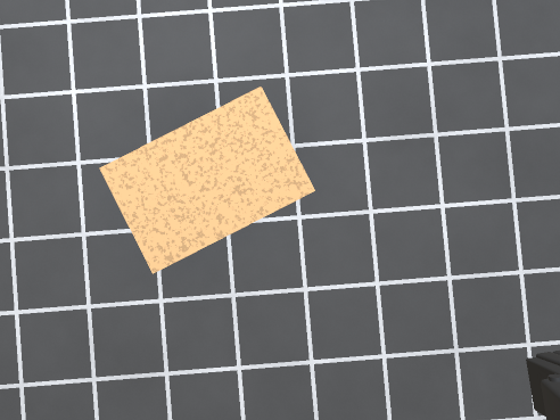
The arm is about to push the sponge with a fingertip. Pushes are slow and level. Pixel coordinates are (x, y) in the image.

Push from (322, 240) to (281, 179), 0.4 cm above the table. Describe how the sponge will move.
It slides, and turns counterclockwise by about 20° (seen from above).
